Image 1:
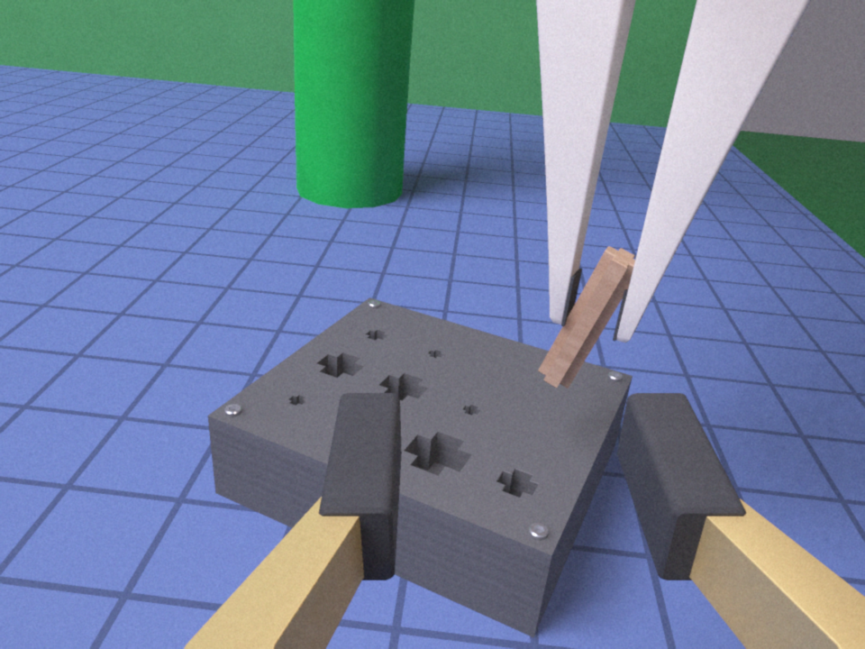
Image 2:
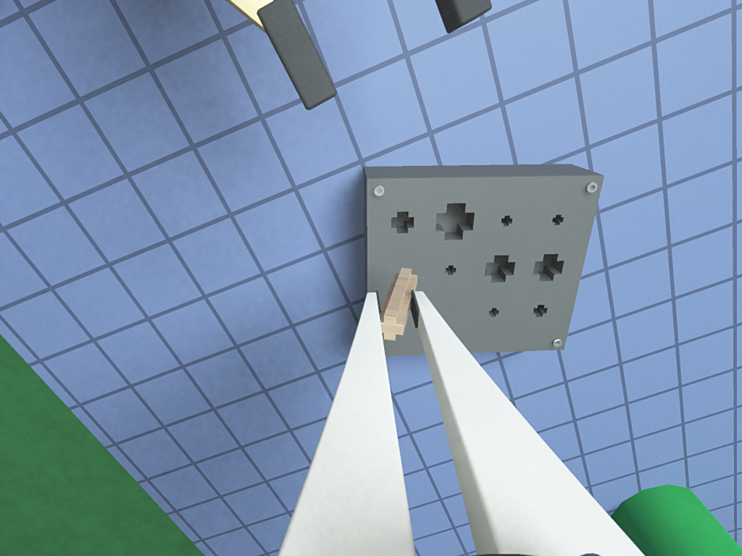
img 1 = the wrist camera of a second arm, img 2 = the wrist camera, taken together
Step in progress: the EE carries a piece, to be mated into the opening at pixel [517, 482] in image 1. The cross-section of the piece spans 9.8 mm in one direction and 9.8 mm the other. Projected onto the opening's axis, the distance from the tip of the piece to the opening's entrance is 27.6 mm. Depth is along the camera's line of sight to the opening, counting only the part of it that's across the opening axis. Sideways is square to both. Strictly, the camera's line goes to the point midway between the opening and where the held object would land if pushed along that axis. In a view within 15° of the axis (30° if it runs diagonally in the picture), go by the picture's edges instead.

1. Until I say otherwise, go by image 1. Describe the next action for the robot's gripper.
Swing the piece's back end 16.1° left and 2.1° away from the camera, pivoting on its tip. Shift the piece 5.0 mm left and 15.9 mm towards the camera. Then slide it straight in.
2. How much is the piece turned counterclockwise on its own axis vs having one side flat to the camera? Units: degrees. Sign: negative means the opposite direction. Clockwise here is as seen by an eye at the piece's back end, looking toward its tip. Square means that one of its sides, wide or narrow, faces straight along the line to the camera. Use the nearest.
-1.6
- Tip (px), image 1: (554, 376)
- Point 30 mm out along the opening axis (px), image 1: (532, 396)
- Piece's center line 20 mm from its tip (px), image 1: (586, 322)
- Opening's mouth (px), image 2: (402, 222)
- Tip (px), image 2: (406, 278)
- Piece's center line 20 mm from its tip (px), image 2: (398, 299)
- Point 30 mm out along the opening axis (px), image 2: (411, 244)
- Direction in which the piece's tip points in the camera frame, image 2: [0.22, -0.44, 0.87]
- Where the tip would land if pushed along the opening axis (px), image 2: (398, 255)
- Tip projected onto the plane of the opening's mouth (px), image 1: (540, 452)
